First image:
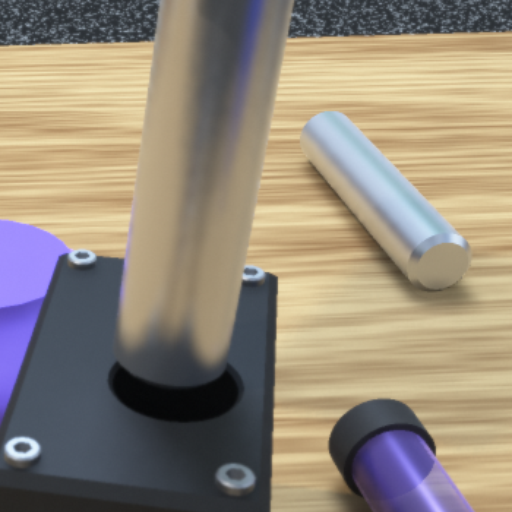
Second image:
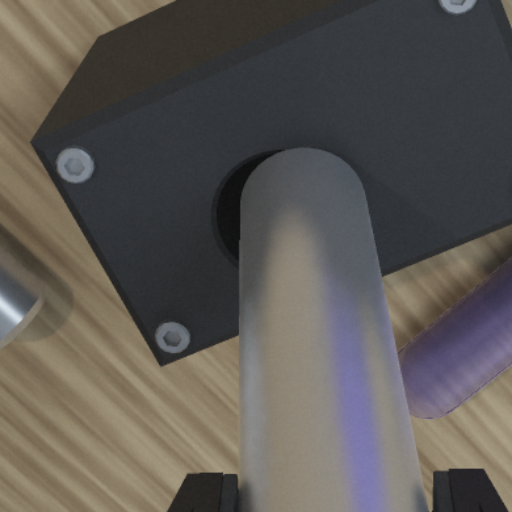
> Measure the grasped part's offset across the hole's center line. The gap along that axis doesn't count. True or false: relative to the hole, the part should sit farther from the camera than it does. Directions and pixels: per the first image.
False

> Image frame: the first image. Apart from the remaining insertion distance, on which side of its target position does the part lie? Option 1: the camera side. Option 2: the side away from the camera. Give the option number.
2

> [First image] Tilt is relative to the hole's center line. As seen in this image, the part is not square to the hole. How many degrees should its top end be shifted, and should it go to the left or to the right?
4 degrees, to the left

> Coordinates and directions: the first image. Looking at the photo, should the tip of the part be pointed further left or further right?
It should be pointed further right.

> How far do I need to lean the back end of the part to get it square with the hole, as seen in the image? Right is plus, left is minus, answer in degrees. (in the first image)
-4°

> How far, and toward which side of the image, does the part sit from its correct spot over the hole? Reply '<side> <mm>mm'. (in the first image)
left 2mm

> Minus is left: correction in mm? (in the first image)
2 mm
